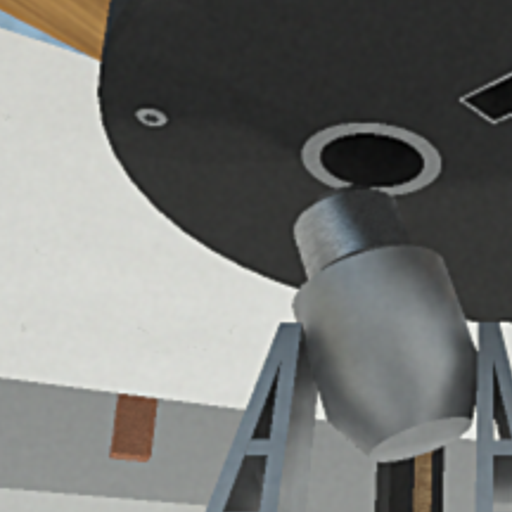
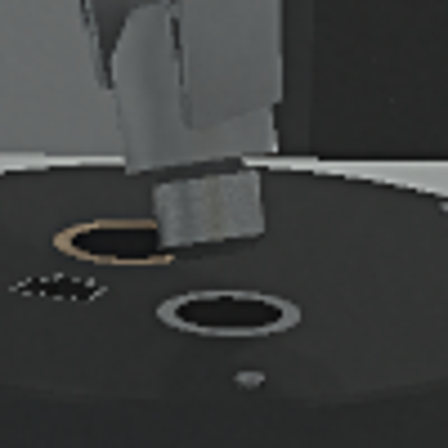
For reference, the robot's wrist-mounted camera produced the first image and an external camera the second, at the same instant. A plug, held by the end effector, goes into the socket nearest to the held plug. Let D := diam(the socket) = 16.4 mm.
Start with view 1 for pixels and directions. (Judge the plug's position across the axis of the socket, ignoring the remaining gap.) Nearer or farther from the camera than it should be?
nearer

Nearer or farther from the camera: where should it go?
farther

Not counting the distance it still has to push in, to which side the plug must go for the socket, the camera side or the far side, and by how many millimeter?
To the far side, 4.1 mm.

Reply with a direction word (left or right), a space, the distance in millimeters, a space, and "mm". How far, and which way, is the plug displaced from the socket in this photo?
left 4.2 mm

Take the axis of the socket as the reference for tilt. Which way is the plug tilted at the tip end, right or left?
Left

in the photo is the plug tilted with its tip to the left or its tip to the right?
left

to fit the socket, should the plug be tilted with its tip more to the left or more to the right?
right
